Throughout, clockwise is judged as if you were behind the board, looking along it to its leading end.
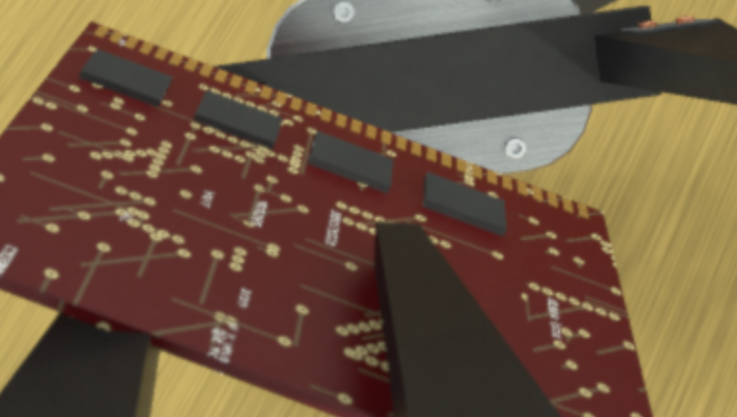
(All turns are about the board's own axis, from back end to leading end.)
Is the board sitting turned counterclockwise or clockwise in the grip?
clockwise

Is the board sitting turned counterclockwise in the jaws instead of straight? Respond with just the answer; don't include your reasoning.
no
